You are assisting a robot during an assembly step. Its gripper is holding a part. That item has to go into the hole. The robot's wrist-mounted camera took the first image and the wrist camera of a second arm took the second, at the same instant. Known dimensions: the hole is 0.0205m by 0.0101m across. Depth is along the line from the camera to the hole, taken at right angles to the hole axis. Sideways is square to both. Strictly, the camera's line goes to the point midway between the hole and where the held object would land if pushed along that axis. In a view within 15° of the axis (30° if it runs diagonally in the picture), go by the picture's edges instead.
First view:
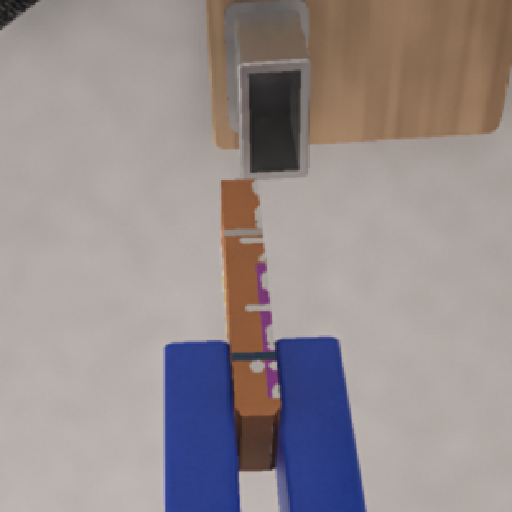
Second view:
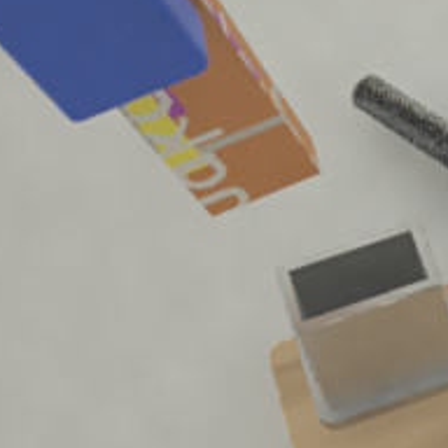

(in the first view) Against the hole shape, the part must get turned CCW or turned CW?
CCW

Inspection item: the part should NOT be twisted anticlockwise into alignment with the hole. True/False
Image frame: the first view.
False

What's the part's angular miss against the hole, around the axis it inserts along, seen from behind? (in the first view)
2 degrees clockwise

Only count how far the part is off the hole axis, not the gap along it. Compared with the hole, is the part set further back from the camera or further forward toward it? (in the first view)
Further back

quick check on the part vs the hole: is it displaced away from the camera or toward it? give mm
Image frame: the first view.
away from the camera, 7.7 mm

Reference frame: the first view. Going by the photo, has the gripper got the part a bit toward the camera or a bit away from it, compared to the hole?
A bit away from the camera, 7.7 mm.

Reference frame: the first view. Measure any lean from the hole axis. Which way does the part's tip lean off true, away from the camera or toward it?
Toward

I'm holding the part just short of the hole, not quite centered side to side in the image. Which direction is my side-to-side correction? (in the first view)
Rightward.

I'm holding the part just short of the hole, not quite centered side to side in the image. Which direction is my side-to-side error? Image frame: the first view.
Leftward.
